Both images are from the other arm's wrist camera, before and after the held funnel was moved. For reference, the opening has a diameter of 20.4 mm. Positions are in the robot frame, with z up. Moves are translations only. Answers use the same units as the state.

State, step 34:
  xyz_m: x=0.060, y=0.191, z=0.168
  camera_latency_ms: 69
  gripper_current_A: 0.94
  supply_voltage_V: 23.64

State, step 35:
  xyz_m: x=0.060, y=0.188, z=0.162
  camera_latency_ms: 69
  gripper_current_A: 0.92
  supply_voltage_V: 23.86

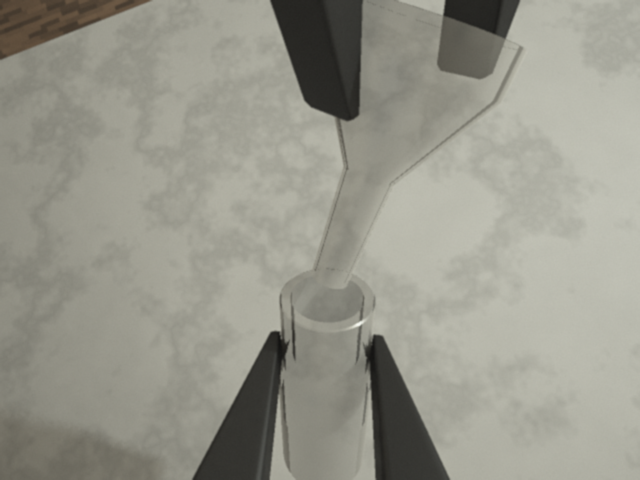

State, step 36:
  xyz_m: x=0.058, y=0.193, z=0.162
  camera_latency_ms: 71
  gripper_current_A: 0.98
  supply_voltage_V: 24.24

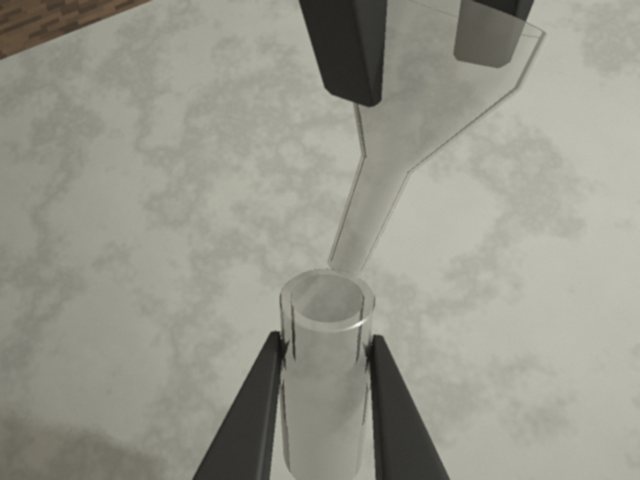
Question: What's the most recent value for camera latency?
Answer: 71 ms
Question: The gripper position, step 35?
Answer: x=0.060, y=0.188, z=0.162
